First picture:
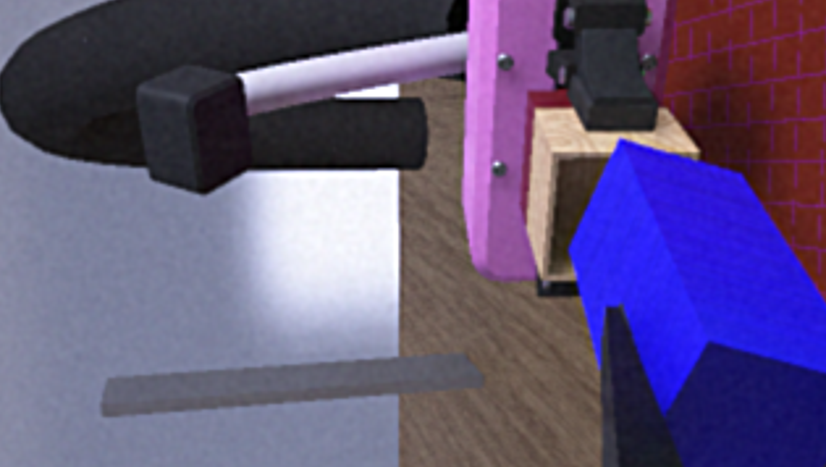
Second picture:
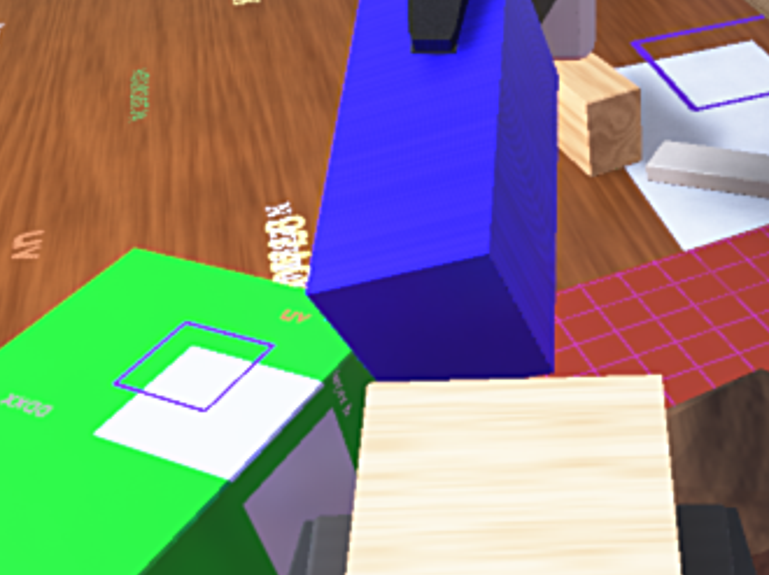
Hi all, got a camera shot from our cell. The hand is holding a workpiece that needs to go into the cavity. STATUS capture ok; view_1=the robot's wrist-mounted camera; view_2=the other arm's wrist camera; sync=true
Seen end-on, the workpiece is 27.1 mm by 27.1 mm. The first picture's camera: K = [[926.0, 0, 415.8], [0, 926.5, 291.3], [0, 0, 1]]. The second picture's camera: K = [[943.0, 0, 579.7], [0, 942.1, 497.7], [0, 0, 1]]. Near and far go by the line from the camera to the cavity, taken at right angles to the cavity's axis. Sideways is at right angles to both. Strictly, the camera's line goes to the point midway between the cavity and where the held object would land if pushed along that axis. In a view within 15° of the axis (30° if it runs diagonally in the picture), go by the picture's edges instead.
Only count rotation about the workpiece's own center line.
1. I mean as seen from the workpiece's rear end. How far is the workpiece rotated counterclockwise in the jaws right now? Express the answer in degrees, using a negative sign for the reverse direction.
-17
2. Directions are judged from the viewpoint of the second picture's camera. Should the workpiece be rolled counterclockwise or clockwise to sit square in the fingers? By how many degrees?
clockwise, 17°
